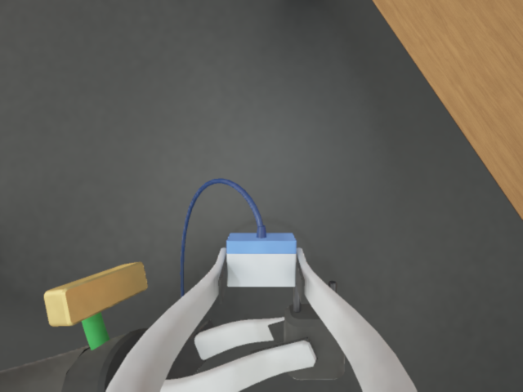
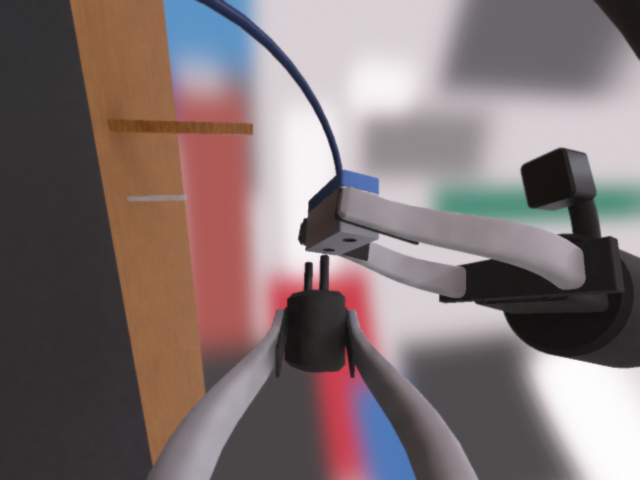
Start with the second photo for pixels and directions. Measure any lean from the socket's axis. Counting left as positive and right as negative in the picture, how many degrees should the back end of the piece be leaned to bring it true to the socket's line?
2°

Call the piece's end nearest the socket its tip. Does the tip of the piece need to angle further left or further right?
Further right

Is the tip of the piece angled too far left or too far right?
Too far left

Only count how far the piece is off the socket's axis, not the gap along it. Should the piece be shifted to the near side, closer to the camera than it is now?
Yes

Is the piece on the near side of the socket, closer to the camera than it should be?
No

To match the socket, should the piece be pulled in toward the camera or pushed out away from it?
Pulled in

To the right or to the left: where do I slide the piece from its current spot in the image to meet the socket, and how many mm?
To the right, 9 mm

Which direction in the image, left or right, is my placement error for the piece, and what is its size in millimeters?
Left, 9 mm

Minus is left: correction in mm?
9 mm
